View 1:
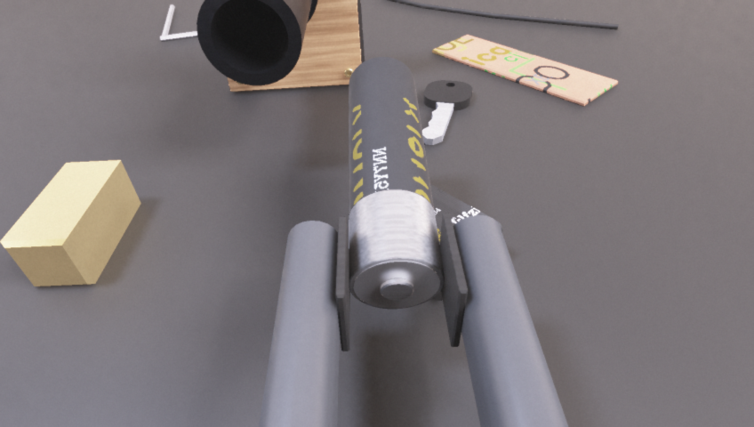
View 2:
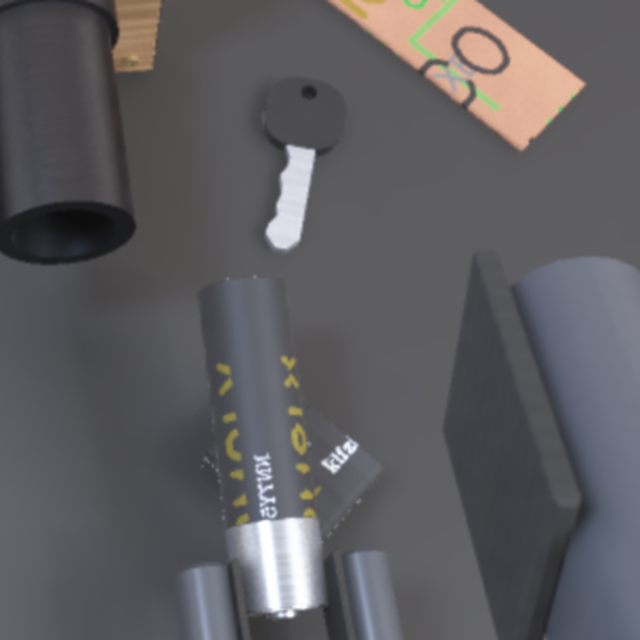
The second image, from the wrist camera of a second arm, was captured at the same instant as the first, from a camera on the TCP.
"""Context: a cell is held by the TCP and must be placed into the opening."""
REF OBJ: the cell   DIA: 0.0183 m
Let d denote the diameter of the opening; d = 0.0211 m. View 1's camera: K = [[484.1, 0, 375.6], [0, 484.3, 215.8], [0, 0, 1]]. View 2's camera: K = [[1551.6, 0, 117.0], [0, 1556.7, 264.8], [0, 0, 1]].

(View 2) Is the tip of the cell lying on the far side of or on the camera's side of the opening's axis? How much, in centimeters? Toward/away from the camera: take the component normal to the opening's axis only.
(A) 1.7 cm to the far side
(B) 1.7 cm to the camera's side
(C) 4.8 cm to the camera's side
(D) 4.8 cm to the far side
A
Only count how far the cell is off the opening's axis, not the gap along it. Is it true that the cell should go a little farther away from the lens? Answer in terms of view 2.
No
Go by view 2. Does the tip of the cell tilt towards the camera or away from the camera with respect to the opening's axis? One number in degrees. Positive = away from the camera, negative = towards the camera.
-9
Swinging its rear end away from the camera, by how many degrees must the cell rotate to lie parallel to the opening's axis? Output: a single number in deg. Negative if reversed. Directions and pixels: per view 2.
-9
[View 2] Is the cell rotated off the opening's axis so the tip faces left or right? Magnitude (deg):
1° right
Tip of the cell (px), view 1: (381, 85)
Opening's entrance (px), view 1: (250, 37)
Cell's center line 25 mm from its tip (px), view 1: (386, 145)
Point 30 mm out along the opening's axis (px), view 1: (228, 86)
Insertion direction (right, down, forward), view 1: [-0.03, -0.65, 0.76]
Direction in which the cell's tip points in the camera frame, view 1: [-0.04, -0.76, 0.65]
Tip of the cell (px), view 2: (241, 287)
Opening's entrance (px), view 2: (64, 234)
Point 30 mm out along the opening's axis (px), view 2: (81, 375)
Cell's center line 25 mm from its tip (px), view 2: (256, 407)
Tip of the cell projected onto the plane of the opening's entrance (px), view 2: (234, 245)
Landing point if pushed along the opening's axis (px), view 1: (380, 71)
